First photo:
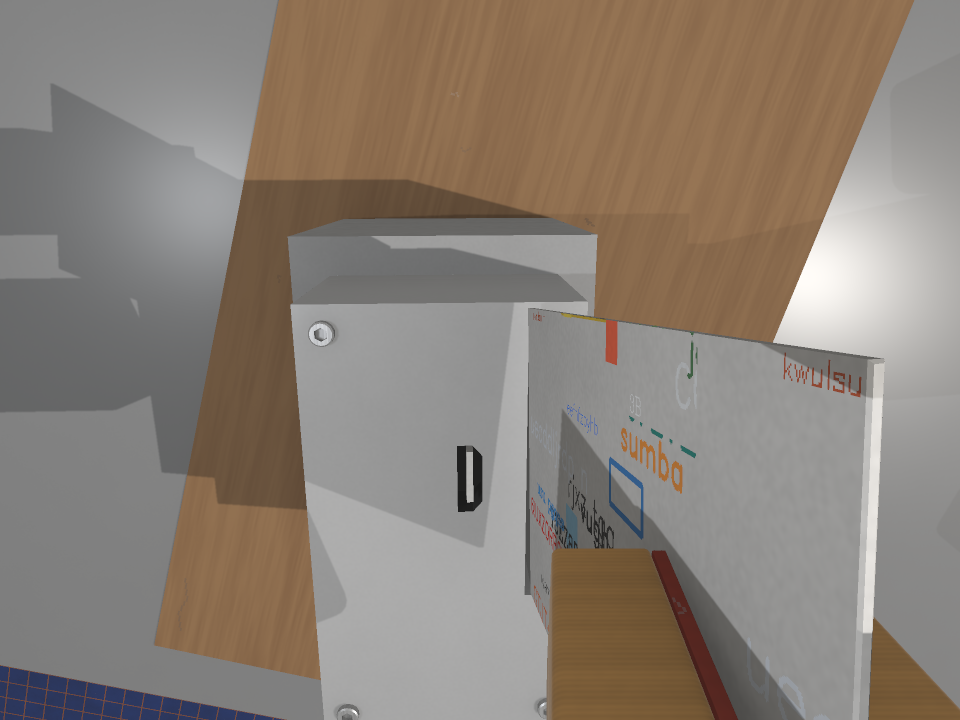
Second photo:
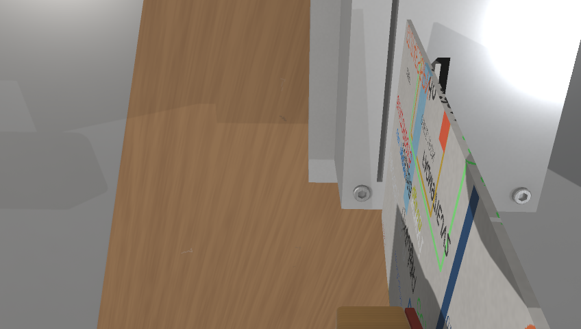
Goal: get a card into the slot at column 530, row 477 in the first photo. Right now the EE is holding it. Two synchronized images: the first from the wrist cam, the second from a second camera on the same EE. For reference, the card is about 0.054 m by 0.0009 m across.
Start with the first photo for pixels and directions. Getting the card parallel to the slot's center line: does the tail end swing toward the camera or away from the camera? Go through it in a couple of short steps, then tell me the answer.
If it were straight, the card would be seen about 25° from end-on
It's seen about 18° from end-on
Its tail end leans 25 - 18 = 7° toward the camera, so its tip points away from the camera
Final answer: Away

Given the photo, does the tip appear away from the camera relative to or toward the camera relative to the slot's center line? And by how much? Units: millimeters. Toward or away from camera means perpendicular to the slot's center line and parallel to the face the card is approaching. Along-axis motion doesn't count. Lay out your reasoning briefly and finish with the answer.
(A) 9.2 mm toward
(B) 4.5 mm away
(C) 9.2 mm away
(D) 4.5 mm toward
The first photo: tip at (531, 452), slot at (530, 477)
The second photo: tip at (394, 130), slot at (388, 86)
Let g be the gap along the axis, d the offset away from the first photo's camera, and s the offset to the right in the first photo
s ≈ 1.4 mm
In the first photo it looks -4.4 mm out along the axis: 0.45 g + 0.89 d - 0.01 s = -4.4
In the second photo it looks 9.8 mm out along the axis: 0.28 g - 0.87 d - 0.41 s = 9.8
Solving: g = 8.5 mm, d = -9.2 mm
Final answer: A

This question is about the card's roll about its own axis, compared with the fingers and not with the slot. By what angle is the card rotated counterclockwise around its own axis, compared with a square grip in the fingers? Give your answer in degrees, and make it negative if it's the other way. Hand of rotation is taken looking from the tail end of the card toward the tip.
1

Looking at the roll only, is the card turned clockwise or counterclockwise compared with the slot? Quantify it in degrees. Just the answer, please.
0 degrees

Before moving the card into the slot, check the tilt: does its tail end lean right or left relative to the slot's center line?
Right

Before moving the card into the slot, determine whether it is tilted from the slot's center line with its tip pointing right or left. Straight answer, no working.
Left

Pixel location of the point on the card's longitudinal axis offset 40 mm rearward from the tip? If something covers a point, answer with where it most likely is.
(594, 535)

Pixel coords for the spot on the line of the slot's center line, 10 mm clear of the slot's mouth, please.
(536, 501)

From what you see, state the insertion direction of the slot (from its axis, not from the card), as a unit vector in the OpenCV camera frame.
[-0.04, -0.25, 0.97]

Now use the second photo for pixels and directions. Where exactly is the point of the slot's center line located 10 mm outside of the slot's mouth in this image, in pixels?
(395, 95)

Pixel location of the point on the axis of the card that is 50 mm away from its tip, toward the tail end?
(420, 284)

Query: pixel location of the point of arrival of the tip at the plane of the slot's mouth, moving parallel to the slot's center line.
(388, 120)

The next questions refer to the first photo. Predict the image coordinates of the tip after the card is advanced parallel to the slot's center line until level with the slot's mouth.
(526, 435)

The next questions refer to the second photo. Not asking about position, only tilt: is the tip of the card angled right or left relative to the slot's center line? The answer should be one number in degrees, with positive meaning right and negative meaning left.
5

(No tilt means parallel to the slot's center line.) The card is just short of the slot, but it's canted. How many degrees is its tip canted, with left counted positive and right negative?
-5°
